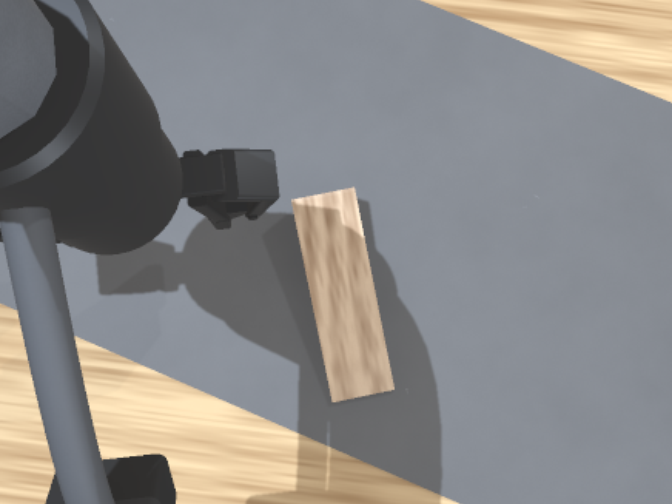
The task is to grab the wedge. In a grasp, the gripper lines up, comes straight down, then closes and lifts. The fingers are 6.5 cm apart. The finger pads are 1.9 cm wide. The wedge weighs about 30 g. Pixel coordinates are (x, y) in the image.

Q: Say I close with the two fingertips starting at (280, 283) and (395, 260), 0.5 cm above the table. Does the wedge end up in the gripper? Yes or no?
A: Yes
